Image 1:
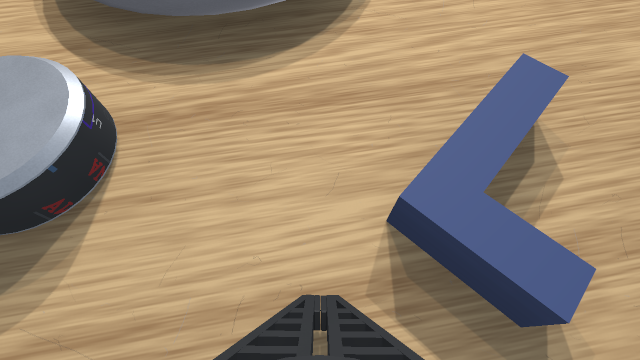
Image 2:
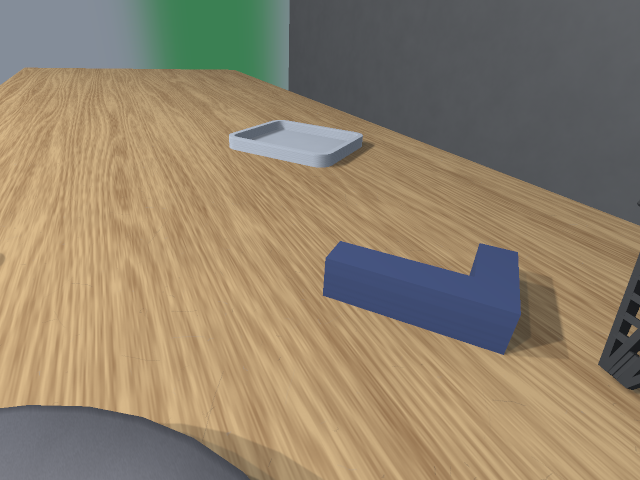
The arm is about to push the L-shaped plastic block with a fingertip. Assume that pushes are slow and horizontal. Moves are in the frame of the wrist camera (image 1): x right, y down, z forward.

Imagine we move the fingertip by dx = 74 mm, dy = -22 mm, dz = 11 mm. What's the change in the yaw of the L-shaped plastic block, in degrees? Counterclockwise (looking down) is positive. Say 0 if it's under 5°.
18
